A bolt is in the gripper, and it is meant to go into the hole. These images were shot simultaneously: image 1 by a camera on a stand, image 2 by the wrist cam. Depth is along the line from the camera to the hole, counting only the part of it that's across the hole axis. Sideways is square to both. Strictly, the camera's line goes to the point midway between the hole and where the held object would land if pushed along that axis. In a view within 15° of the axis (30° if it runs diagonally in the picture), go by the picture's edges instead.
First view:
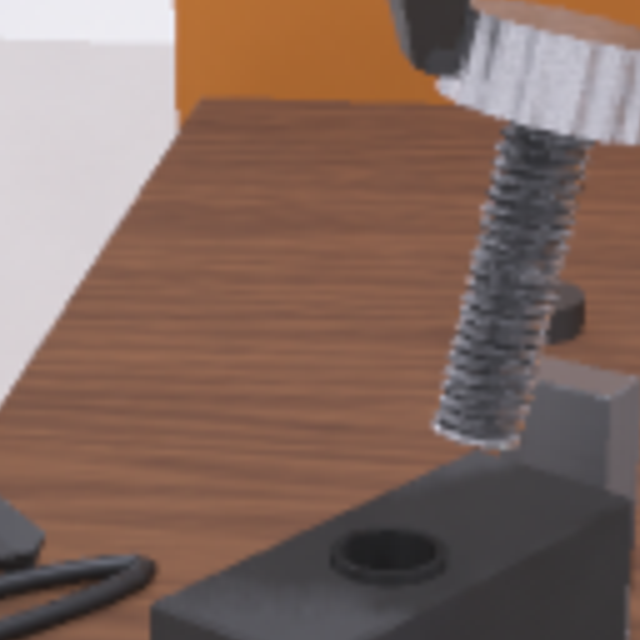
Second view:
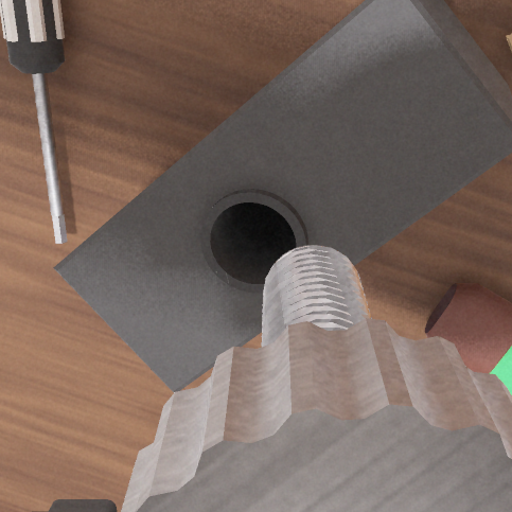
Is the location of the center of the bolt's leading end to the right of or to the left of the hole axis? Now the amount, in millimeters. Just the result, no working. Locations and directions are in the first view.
right, 17.9 mm
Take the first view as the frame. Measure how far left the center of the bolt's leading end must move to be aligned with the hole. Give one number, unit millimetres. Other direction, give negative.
17.9
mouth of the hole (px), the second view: (253, 244)
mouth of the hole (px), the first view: (389, 550)
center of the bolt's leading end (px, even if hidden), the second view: (312, 289)
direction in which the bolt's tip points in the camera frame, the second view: [-0.09, -0.30, 0.95]
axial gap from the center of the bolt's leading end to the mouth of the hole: 24.8 mm
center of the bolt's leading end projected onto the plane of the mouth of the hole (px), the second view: (331, 243)
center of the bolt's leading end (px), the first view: (475, 435)
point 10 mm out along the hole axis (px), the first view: (389, 507)
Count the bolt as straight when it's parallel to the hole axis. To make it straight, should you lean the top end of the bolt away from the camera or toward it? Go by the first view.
toward
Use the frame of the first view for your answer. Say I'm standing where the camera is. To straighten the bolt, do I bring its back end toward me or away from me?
Toward
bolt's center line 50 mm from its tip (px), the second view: (329, 420)
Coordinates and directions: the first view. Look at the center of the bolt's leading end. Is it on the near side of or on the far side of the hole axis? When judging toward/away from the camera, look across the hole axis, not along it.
far side
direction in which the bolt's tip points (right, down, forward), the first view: [-0.20, 0.91, 0.36]
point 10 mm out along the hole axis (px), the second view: (242, 260)
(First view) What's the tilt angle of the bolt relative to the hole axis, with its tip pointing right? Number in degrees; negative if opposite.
-12
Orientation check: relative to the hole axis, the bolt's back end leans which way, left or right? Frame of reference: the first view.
right
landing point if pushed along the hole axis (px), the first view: (473, 542)
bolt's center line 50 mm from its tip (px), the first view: (530, 205)
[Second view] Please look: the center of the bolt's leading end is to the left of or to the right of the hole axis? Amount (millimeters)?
right, 16.0 mm
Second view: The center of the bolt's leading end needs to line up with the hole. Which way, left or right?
left
